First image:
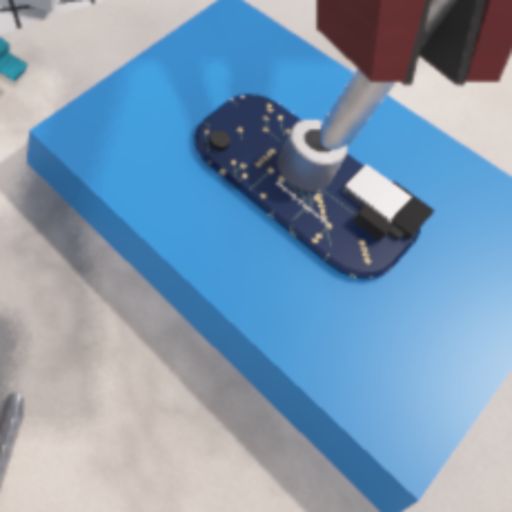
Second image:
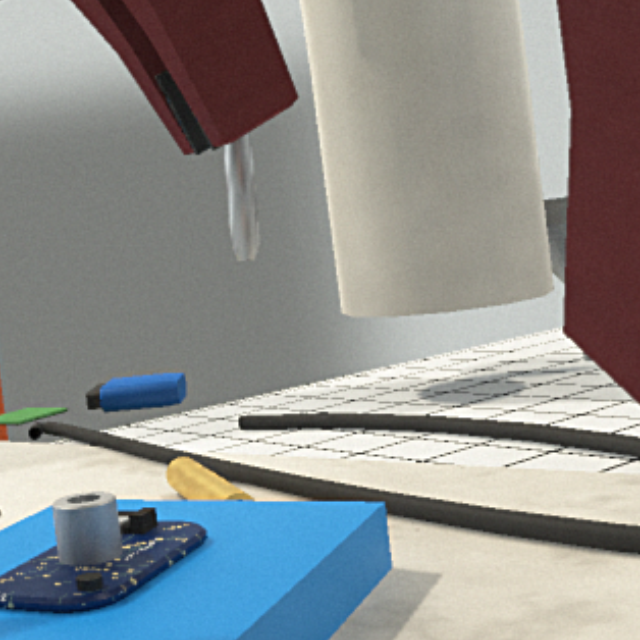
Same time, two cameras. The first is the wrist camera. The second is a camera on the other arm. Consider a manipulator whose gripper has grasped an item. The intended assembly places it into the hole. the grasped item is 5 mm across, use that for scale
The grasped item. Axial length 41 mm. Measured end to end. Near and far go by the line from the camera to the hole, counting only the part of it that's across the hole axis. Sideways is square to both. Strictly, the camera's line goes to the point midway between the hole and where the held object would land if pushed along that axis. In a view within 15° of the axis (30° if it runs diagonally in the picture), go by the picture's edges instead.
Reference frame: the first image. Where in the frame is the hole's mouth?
[319, 140]
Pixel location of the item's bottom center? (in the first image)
[330, 142]
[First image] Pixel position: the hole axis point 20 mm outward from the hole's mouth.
[349, 81]
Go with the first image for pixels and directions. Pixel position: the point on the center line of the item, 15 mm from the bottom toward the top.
[369, 85]
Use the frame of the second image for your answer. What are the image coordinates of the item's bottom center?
[246, 260]
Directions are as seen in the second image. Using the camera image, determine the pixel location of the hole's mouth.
[83, 498]
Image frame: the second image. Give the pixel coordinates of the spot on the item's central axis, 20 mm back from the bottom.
[237, 147]
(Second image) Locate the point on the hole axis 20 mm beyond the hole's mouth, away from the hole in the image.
[69, 391]
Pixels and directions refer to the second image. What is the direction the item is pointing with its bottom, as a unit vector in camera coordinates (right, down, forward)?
[0.08, 1.00, -0.02]
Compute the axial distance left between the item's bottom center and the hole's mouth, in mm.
40.1 mm
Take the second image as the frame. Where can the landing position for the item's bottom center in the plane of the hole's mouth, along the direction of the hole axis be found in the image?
[274, 486]
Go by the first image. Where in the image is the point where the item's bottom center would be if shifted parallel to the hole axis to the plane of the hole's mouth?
[263, 265]
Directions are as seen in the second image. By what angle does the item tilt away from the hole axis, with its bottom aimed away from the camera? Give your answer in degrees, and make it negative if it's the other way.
-3
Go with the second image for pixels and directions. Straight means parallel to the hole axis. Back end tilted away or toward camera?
away
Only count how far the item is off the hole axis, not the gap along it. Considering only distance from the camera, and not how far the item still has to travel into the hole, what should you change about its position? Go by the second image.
Move it farther from the camera
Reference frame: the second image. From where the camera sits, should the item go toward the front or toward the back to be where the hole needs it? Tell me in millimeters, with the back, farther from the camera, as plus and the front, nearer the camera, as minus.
+6.5 mm
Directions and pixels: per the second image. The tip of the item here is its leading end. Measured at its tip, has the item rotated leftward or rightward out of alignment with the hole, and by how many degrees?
Leftward, 3°
